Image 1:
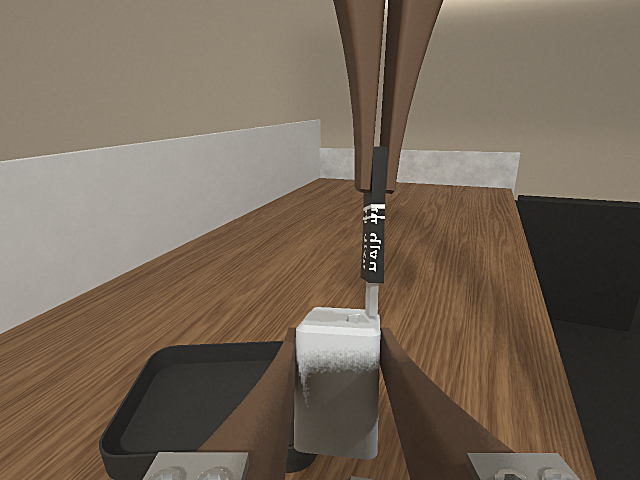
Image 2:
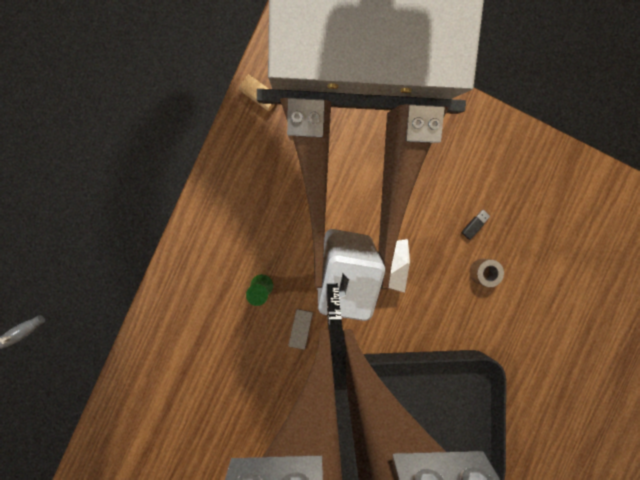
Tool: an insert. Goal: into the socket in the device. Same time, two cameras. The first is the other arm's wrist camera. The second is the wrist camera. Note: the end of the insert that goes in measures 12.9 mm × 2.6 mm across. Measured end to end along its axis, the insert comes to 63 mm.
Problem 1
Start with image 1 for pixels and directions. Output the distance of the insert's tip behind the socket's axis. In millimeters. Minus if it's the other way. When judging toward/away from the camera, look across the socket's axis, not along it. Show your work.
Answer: Image 1: tip at [370, 313], socket at [353, 318]
Image 2: tip at [331, 286], socket at [343, 287]
Let g be the gap along the axis, d the offset away from image 1's camera, and s the offset to the right in image 1
s ≈ 6.8 mm
In image 1 it looks 2.2 mm out along the axis: 0.97 g + 0.23 d - 0.01 s = 2.2
In image 2 it looks -1.2 mm out along the axis: 0.47 g + 0.83 d - 0.29 s = -1.2
Solving: g = 2.4 mm, d = -0.5 mm
=> -0.5

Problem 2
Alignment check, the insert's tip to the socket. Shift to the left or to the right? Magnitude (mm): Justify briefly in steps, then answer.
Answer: Tip at [370, 313], socket at [353, 318]
Gap along the axis ≈ 2.4 mm
Pushed straight in, it lands at [370, 319]
Its miss has a component of 17.4 px to the right
Scale that way ≈ 2.54 px/mm
Offset = 17.4 / 2.54 = 6.9 mm
=> 6.9 mm left

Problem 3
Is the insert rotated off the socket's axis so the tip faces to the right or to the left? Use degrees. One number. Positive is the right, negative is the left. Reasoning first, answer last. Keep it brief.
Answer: Tip at [370, 313]
50 mm back along its center line: [374, 186]
If it were straight, that would be at [373, 186]
The difference has a component of 0.8 px to the right
At about 2.58 px/mm, that's 0.8 / 2.58 = 0.3 mm
Its back end leans asin(0.3 / 50) = 0° that way
=> 0

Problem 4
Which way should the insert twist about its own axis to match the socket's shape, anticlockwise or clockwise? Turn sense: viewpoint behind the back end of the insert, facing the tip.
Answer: clockwise
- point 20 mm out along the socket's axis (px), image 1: [354, 268]
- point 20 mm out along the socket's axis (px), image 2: [346, 306]
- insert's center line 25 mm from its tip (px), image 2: [333, 313]
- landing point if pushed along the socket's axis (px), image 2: [331, 284]
